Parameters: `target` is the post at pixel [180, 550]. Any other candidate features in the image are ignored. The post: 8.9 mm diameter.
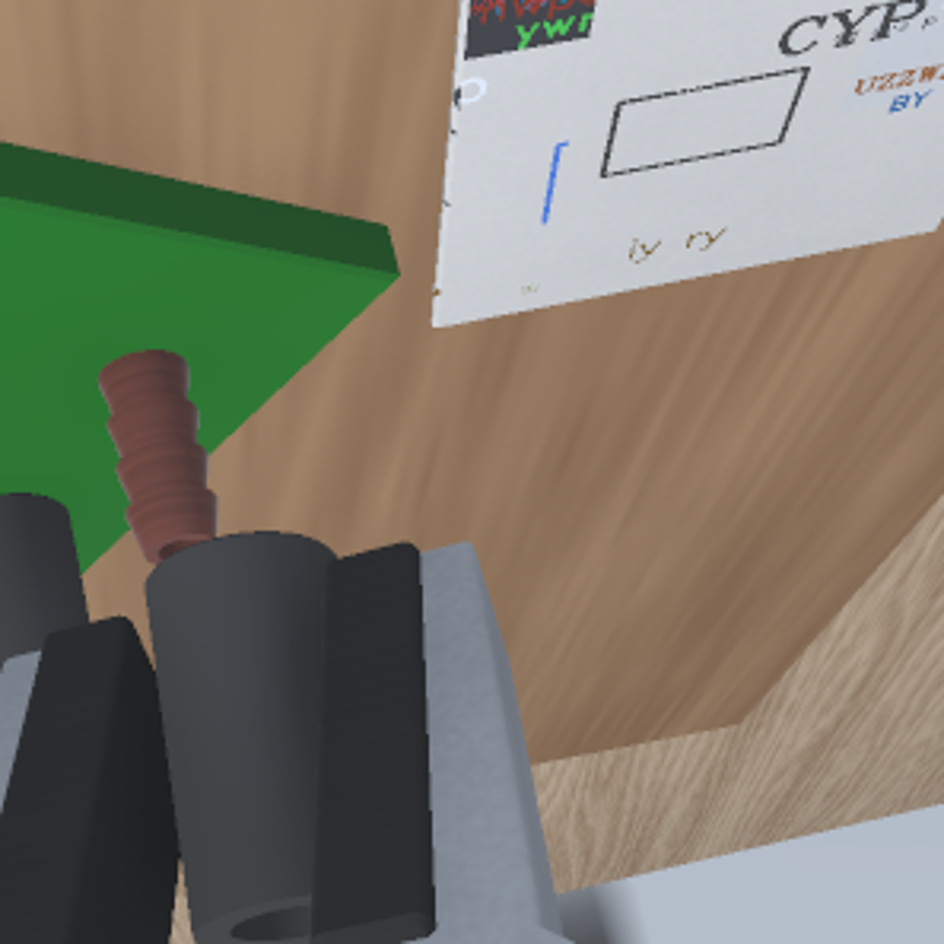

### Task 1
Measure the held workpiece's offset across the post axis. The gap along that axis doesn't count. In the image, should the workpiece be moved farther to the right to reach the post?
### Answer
No
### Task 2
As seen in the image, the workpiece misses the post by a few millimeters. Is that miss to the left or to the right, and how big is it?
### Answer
To the right, 4.5 mm
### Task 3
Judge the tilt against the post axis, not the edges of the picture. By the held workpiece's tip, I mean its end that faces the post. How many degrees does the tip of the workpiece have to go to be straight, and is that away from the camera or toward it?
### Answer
2.0°, toward the camera
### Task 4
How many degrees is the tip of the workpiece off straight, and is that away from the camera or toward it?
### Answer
2.0°, away from the camera
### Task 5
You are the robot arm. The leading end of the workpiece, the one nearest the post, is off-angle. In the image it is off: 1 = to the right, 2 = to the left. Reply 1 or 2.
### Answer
1
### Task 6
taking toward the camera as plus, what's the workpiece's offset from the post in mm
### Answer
+32.9 mm
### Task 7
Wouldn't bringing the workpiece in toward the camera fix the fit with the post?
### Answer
No
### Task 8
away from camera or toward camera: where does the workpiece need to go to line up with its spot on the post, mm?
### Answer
away from camera, 32.9 mm
